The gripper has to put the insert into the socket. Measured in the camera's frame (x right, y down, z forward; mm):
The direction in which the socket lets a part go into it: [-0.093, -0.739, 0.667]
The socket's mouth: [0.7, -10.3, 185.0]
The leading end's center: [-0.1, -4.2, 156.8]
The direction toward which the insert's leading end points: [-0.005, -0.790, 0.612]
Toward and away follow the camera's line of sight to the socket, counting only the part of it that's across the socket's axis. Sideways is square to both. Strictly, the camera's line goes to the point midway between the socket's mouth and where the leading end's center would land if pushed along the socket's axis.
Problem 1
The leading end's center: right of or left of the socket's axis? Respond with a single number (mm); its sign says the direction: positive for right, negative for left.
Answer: -1.4

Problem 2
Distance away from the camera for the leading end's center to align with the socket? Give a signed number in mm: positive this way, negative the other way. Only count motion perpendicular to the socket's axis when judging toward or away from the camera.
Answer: 17.0

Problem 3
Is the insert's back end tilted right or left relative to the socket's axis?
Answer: Left

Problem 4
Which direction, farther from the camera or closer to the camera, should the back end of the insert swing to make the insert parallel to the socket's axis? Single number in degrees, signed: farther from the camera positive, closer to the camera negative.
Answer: -4
